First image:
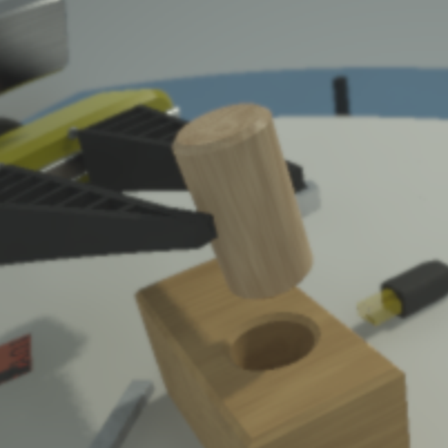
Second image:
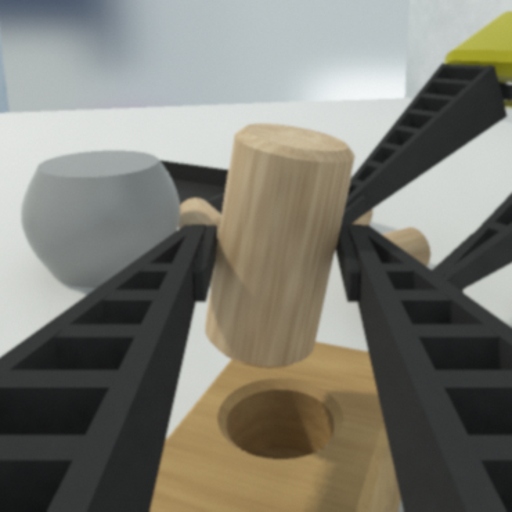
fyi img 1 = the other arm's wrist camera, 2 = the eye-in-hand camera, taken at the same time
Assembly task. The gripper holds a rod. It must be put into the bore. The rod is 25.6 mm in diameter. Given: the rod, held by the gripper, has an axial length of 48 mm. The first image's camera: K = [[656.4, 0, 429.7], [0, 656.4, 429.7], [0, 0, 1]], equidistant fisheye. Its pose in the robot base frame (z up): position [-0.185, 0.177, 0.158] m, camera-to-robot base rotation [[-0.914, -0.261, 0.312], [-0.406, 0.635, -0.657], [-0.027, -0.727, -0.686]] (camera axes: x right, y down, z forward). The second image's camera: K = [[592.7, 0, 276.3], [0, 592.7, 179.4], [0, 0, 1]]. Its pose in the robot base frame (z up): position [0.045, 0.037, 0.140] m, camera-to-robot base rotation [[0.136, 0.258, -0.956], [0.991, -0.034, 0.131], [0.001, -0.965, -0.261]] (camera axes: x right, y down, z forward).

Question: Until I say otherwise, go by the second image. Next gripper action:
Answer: Swing the rod's top 10° to the left, pivoting on its bottom. Move the rod 5.0 mm to the right. Then guide it straight in.
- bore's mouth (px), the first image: (271, 339)
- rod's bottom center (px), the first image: (271, 274)
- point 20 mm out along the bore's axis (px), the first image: (259, 281)
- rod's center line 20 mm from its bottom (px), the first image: (251, 216)
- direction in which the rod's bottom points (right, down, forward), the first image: [0.13, 0.62, 0.77]
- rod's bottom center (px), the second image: (258, 340)
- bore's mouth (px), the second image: (280, 414)
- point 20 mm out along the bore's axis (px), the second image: (280, 339)
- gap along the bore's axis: 19.8 mm
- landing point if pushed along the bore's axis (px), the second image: (259, 414)
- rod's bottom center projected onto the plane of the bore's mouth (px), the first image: (282, 331)
